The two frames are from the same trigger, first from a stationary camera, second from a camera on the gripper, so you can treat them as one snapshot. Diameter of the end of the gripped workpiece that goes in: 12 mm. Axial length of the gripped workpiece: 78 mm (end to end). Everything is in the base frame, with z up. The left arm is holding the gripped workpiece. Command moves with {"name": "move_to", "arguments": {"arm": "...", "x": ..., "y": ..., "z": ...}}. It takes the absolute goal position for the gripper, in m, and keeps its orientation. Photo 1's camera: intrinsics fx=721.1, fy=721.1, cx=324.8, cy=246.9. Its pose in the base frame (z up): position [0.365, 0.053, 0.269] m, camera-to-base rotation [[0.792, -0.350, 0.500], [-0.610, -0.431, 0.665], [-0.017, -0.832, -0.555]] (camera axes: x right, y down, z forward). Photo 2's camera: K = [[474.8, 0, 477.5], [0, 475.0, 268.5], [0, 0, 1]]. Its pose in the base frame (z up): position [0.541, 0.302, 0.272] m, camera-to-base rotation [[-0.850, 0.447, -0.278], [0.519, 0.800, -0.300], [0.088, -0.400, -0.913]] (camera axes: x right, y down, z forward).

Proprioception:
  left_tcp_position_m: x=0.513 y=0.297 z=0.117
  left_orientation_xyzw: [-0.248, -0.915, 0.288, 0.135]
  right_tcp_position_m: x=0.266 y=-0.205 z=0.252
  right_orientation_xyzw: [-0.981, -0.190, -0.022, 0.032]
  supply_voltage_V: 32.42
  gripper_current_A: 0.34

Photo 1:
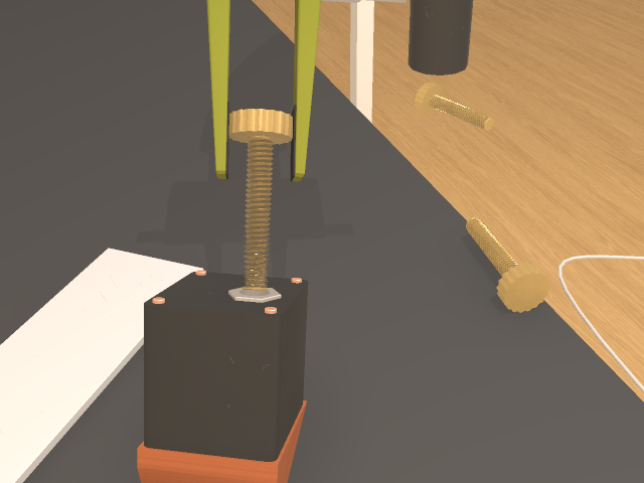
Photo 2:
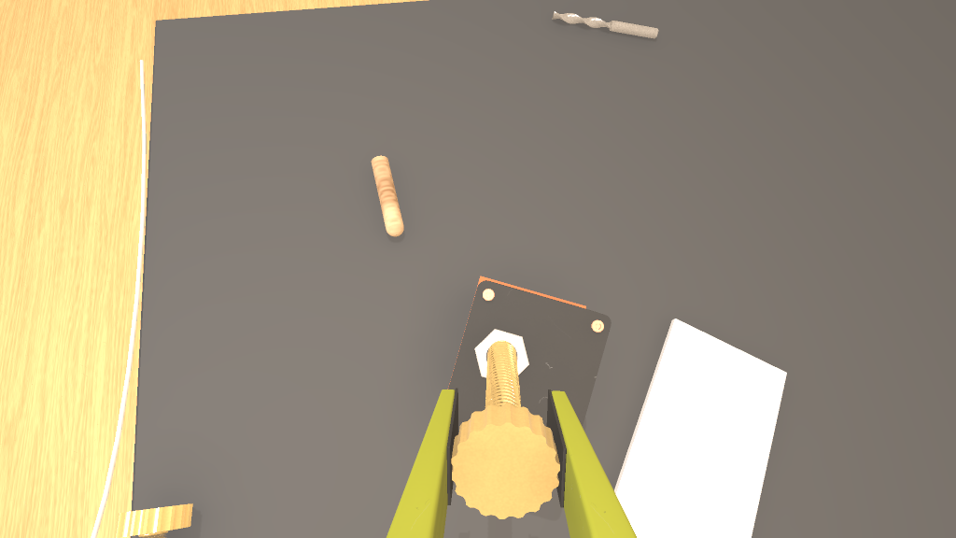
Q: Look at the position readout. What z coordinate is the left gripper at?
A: 0.117

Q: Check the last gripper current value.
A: 0.34 A

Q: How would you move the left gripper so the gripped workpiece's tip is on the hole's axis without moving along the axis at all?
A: {"name": "move_to", "arguments": {"arm": "left", "x": 0.514, "y": 0.299, "z": 0.116}}
